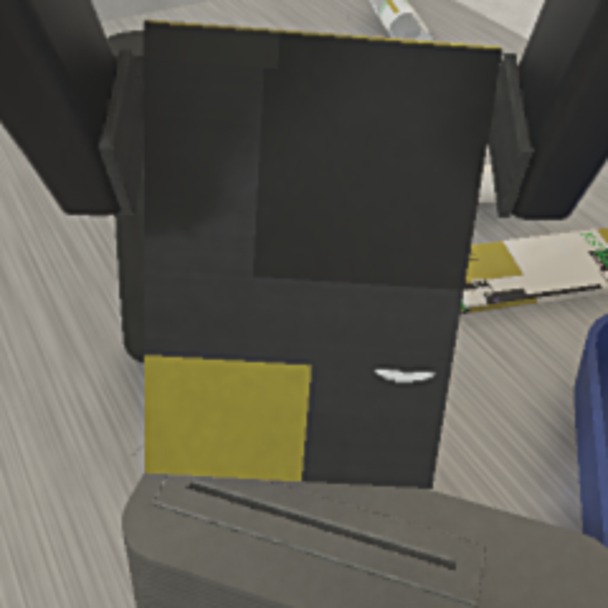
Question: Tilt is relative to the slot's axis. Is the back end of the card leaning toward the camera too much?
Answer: No

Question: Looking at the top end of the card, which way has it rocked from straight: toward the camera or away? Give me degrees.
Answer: Away from the camera, 10°

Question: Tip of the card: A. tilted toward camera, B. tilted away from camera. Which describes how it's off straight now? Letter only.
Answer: A

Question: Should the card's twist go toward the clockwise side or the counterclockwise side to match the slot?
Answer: clockwise

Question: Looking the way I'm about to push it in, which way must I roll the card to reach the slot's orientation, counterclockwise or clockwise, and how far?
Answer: Clockwise, 17°.

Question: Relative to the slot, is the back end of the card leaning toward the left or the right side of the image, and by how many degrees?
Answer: Toward the right side, 3 degrees

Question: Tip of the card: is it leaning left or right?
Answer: Left.

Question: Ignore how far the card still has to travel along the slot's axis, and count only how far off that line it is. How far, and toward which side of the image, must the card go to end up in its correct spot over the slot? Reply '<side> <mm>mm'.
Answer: right 5.2mm

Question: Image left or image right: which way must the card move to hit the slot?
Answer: Image right
